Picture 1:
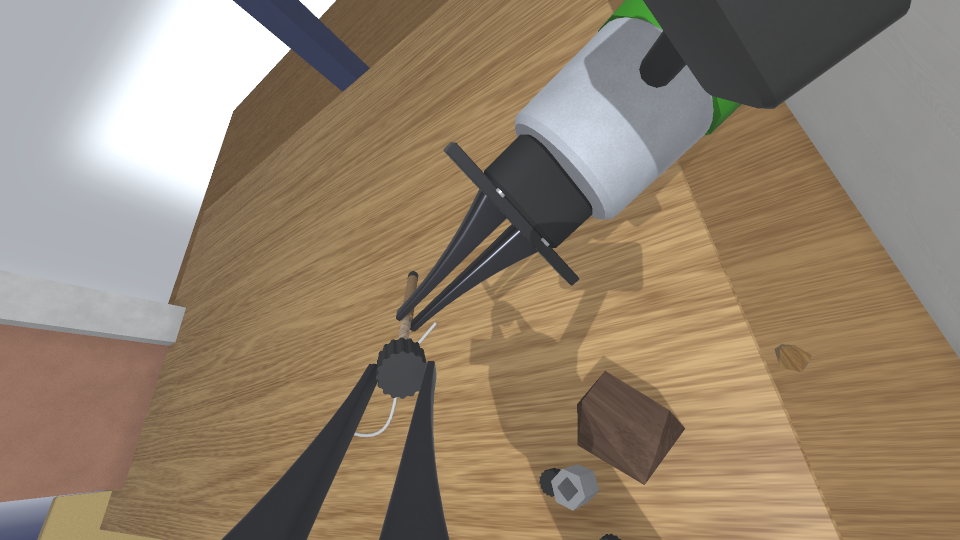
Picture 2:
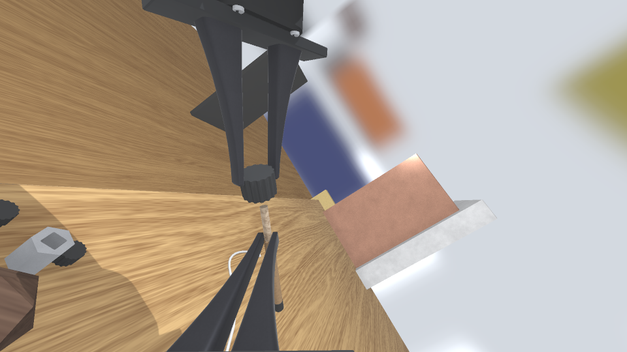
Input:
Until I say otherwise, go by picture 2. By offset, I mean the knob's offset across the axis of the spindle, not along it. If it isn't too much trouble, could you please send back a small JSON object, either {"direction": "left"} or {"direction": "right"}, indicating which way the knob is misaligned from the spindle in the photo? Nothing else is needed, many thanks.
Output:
{"direction": "left"}

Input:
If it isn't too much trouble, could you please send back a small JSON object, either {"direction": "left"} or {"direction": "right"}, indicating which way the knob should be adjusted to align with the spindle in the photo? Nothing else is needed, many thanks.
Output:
{"direction": "right"}

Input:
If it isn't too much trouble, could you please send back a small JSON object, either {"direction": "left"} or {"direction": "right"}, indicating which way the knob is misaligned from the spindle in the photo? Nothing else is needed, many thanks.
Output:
{"direction": "left"}

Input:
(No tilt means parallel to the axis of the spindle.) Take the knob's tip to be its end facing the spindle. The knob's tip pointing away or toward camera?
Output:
away

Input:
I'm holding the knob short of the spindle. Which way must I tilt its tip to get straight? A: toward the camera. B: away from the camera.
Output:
A

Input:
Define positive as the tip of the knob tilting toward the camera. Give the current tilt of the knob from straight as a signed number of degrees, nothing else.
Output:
-13

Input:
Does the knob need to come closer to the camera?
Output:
Yes.

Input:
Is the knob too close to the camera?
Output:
No.

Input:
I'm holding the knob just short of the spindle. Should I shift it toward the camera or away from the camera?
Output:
I should shift it toward the camera.
